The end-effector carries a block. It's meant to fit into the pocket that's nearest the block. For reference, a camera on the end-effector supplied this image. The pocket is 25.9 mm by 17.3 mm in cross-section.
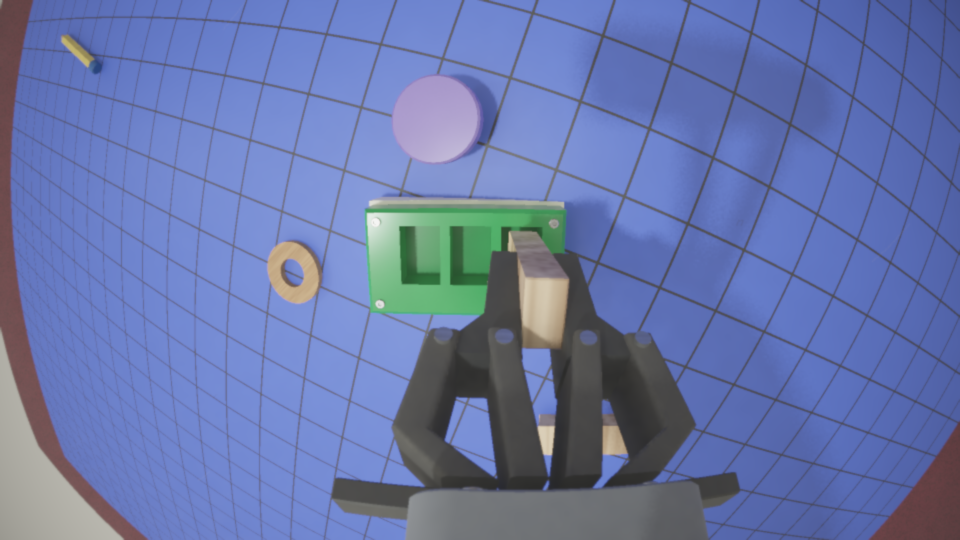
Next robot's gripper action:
It's lined up and straight, so guide it straight in.
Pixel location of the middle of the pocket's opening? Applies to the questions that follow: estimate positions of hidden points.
(521, 256)
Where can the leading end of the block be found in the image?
(521, 254)
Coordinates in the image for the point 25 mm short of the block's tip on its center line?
(527, 269)
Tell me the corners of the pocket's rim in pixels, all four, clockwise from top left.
(501, 226), (542, 227), (539, 286), (499, 285)
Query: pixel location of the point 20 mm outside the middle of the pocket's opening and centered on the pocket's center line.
(525, 269)
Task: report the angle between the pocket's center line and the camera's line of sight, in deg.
15°
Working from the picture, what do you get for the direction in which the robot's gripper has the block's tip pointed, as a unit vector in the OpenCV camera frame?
[0.03, -0.25, 0.97]
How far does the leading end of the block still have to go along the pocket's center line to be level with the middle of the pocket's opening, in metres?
Can't tell exactly from nearly end-on: probably 0.0000 to 0.0130 m. A look from the side would settle it.
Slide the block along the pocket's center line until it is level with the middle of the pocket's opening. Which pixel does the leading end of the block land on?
(521, 254)
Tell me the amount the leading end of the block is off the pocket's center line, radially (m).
0.0012 m
